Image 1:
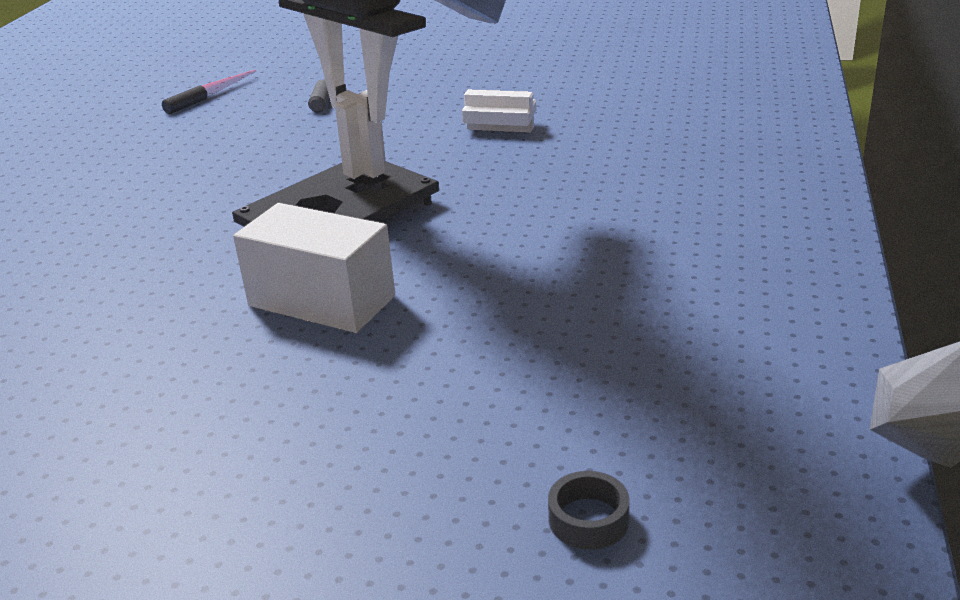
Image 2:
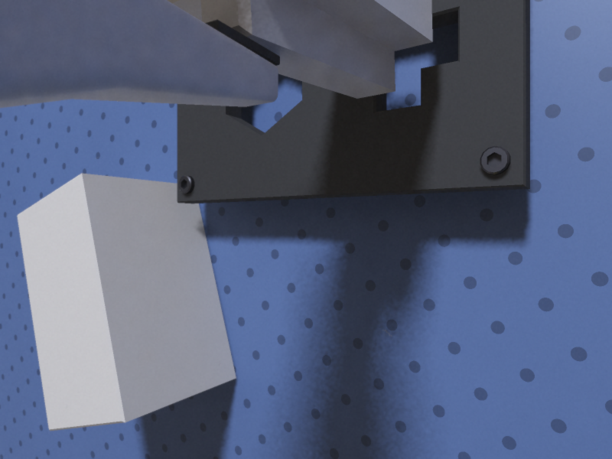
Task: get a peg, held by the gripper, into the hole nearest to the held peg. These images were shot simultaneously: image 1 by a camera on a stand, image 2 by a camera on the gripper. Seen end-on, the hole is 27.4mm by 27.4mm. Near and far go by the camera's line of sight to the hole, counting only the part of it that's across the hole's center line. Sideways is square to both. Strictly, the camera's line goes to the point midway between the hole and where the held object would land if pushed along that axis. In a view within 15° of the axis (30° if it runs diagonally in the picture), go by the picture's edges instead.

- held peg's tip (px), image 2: [376, 35]
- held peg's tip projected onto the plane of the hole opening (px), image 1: [366, 182]
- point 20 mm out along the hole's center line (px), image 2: [357, 14]
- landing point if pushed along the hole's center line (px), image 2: [391, 48]
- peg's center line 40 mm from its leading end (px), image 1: [358, 109]
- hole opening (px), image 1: [368, 182]

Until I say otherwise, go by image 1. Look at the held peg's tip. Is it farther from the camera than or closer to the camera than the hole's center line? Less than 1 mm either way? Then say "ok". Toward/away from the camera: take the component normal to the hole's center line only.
ok
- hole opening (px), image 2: [396, 48]
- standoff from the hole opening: 8.5 mm
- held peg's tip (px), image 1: [364, 169]

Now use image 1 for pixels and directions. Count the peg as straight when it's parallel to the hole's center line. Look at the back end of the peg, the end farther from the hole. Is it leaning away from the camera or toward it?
Toward it

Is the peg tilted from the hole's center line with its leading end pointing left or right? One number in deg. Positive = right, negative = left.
-1
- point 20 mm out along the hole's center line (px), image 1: [364, 151]
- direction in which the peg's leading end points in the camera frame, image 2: [0.58, -0.08, 0.81]
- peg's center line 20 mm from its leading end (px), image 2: [326, 6]
